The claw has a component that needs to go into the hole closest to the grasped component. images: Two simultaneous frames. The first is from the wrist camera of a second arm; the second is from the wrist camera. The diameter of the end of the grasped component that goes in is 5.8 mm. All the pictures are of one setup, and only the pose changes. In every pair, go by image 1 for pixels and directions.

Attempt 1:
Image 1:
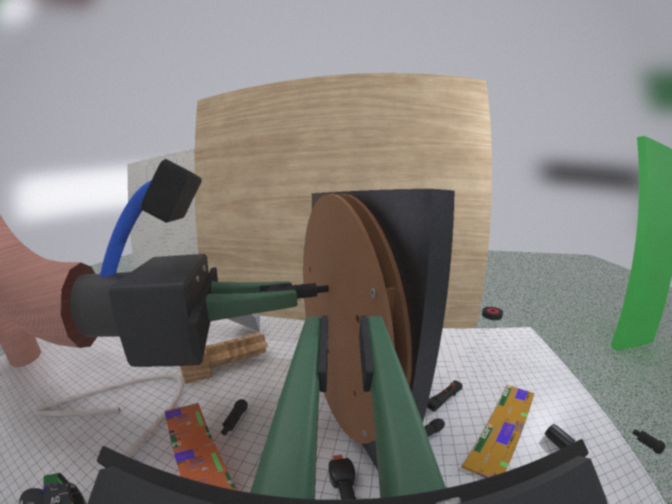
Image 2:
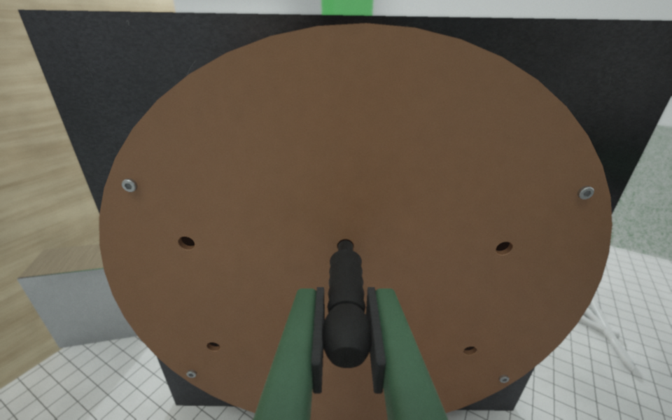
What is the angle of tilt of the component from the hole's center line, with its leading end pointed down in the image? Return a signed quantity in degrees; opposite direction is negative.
0
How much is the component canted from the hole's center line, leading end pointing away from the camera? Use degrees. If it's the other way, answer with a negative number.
-1
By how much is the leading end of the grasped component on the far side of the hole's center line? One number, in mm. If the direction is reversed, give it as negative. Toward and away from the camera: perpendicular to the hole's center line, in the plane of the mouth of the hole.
0.0
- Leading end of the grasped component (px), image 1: (327,288)

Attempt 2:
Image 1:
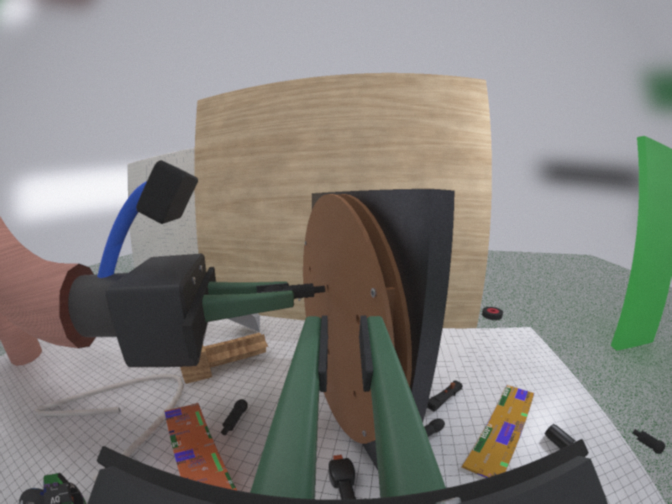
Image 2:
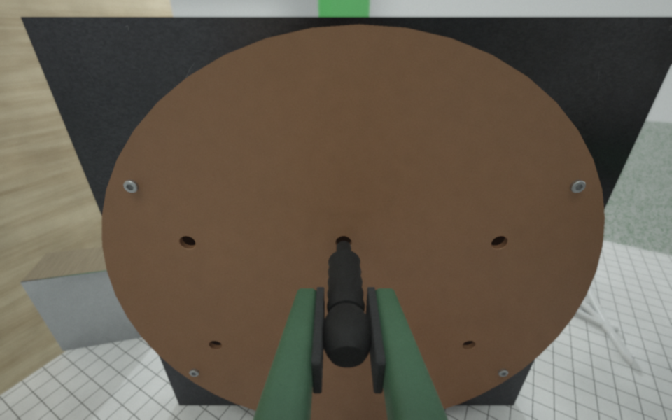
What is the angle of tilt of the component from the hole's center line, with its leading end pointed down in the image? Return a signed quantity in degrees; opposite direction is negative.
0
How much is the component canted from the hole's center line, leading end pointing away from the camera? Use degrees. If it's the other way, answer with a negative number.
0
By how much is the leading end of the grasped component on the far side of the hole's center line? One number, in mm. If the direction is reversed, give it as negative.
0.0
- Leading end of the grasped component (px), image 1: (324,288)

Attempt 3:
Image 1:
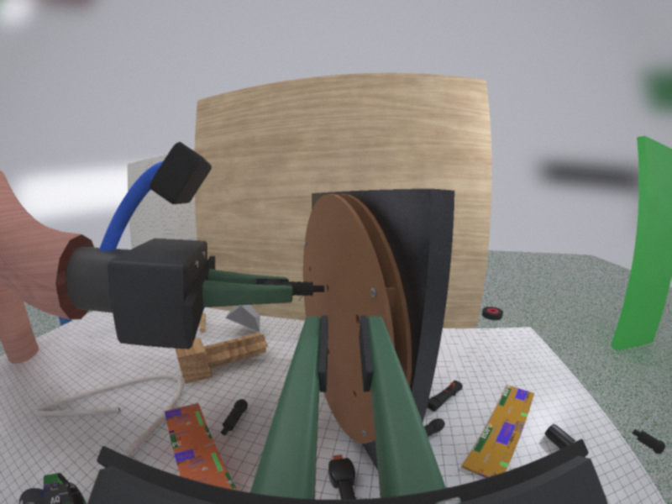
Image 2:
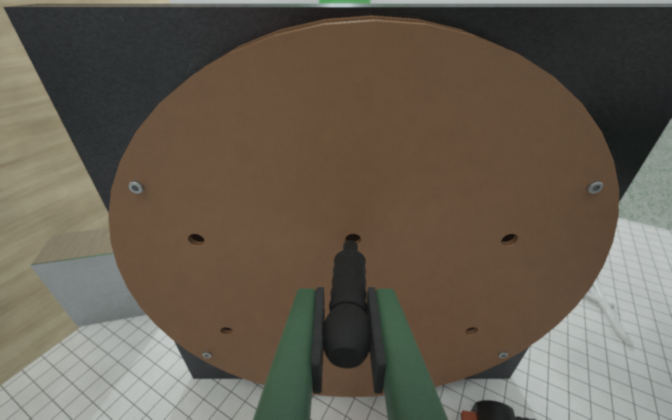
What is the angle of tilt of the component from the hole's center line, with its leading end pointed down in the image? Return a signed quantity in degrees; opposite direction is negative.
6
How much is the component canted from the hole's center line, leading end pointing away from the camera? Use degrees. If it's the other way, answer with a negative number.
-1
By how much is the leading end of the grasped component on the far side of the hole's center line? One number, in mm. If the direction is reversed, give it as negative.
1.2
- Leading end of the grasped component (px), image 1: (323,288)

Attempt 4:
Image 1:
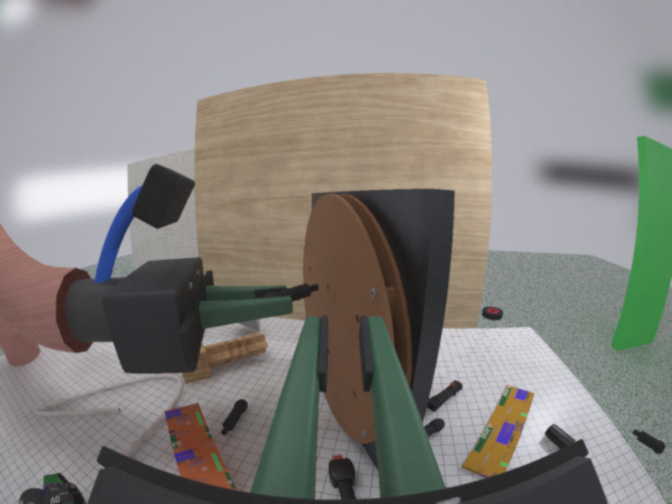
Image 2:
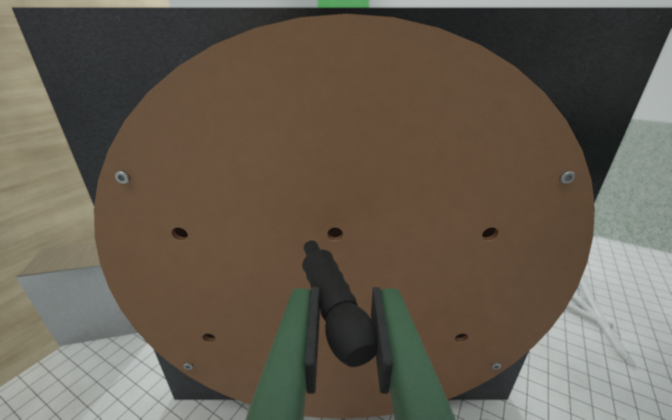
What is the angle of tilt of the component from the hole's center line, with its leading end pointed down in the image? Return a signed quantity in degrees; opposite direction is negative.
-10
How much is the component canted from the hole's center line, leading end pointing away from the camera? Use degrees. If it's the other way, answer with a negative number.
18
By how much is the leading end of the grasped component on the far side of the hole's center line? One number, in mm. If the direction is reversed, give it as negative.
9.4
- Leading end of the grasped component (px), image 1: (316,286)

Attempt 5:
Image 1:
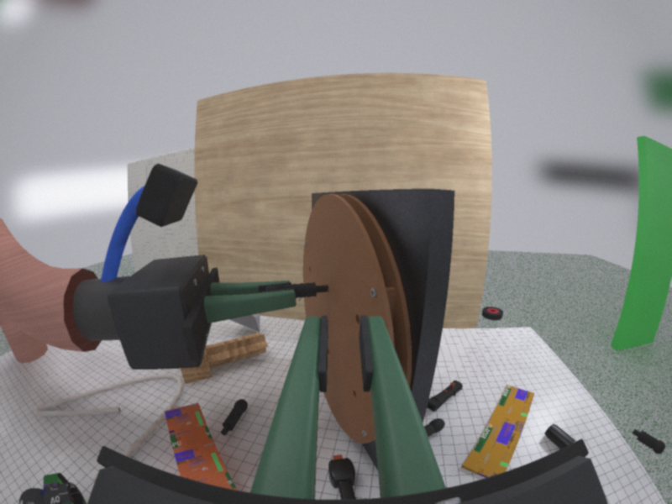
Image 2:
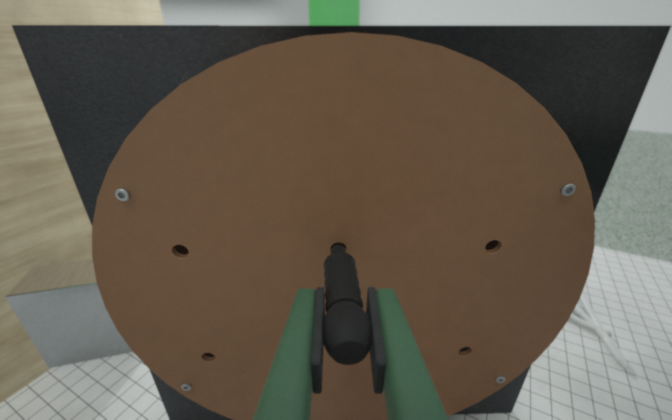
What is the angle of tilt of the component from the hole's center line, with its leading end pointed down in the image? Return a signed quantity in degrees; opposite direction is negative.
1
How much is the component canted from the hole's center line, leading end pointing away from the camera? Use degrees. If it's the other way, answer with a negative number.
2
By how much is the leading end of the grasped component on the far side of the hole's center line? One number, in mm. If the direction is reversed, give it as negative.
0.2
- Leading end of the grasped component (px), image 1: (326,288)
